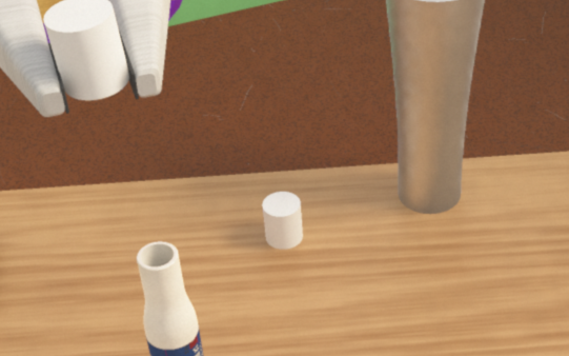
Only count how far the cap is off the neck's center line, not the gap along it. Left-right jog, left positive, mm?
-7 mm

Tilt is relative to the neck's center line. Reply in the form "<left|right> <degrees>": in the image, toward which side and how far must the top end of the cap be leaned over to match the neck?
right 2.7

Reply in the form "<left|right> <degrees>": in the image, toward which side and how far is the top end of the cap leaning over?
left 2.7

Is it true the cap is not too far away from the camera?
Yes

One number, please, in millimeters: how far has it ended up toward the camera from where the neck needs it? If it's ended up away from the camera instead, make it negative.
+14 mm
